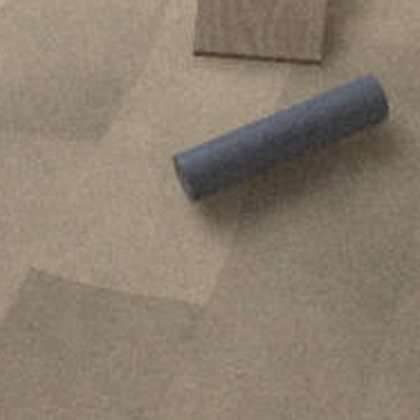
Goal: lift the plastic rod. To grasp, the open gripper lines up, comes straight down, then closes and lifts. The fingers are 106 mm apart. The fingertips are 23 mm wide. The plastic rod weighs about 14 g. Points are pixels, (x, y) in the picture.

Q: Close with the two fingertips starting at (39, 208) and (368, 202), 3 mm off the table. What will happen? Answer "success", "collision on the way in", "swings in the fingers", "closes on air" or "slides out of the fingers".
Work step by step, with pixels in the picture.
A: Way in: clear.
The fingers overlap it by 13 mm from their tips.
They meet a corner or a slope.
That's too steep for friction to hold.
Answer: slides out of the fingers
